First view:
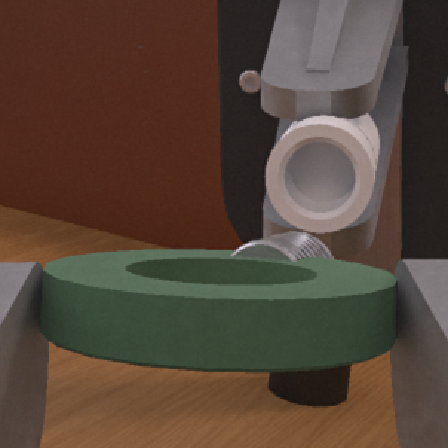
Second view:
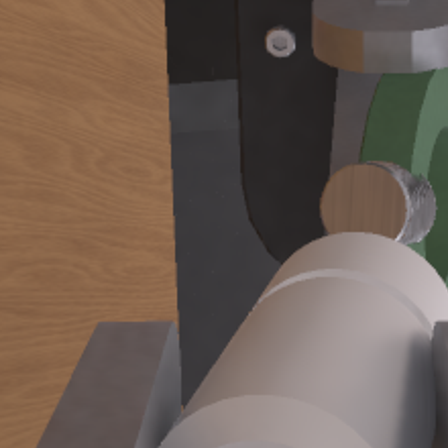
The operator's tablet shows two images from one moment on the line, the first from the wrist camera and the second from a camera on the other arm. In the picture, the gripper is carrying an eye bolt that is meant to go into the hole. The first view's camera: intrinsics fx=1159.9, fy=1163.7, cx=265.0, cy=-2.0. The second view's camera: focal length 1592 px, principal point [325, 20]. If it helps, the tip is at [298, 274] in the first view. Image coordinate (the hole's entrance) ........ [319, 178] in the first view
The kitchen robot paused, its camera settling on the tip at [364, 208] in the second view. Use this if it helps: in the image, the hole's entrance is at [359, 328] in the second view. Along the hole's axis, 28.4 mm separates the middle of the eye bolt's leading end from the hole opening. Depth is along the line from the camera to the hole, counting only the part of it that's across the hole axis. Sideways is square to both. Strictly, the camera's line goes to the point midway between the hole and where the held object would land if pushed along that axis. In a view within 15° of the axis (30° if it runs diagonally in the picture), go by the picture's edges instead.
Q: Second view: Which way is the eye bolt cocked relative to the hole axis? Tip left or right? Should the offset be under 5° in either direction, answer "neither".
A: Left
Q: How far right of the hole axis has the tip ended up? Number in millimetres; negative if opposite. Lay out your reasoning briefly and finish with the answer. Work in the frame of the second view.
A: Tip at [364, 208], hole at [359, 328]
Gap along the axis ≈ 28.4 mm
Pushed straight in, it lands at [299, 321]
Its miss has a component of 56.5 px left
Scale that way ≈ 15.54 px/mm
Offset = 56.5 / 15.54 = 3.6 mm
Final answer: -3.6
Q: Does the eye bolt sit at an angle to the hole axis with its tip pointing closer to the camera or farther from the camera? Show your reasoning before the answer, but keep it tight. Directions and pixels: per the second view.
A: Tip at [364, 208]
30 mm back along its center line: [443, 203]
If it were straight, that would be at [408, 131]
The difference has a component of 44.2 px farther from the camera
At about 9.65 px/mm, that's 44.2 / 9.65 = 4.6 mm
Its back end leans asin(4.6 / 30) = 9° that way, so its tip points closer to the camera
Final answer: Closer
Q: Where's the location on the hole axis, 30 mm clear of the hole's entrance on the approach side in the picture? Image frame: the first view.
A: [294, 235]
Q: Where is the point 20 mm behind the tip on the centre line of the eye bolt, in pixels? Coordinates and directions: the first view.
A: [215, 303]
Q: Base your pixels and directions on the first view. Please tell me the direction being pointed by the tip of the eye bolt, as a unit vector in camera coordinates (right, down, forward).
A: [0.34, 0.11, 0.93]
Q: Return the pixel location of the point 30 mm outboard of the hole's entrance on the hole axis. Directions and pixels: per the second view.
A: [413, 208]
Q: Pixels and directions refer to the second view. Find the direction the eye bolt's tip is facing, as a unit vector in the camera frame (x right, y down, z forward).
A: [-0.29, -0.09, -0.95]
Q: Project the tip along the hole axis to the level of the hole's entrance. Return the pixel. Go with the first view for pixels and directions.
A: [321, 211]
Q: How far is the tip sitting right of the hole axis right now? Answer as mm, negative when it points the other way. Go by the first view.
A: +0.2
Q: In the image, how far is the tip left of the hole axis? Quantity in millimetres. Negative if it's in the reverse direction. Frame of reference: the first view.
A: -0.2
